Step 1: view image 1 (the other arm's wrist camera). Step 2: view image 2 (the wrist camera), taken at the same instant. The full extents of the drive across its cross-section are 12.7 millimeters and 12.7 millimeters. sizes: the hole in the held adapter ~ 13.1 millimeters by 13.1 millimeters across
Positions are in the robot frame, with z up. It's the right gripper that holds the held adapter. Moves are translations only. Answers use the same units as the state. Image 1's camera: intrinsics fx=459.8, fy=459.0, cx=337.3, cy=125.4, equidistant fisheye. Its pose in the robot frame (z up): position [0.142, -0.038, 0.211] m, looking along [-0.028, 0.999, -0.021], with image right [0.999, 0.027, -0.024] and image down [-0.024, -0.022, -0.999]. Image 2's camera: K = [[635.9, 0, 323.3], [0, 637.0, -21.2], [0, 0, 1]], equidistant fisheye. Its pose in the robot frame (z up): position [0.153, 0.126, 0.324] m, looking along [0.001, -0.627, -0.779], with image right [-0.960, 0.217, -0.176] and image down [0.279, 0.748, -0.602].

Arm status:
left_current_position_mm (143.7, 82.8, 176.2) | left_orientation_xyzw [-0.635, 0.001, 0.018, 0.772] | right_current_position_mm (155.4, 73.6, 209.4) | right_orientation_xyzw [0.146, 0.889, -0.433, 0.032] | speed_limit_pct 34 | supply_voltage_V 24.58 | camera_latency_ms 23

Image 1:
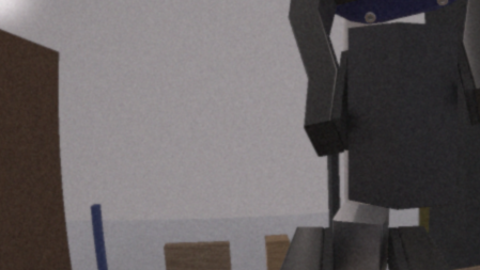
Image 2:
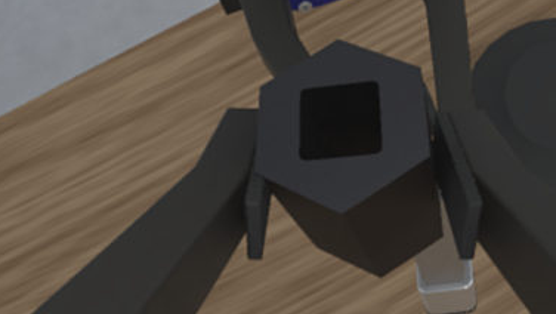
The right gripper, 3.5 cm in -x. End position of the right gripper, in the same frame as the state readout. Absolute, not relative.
(120.4, 73.6, 209.4)

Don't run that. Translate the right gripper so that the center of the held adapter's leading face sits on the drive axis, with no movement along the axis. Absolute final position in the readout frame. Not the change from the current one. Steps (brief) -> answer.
Now at (155.4, 73.6, 209.4)
Move by (-11.2, -6.0, -0.7)
x: 155.4 - 11.2 = 144.2
y: 73.6 - 6.0 = 67.6
z: 209.4 - 0.7 = 208.7
Final answer: (144.2, 67.6, 208.7)
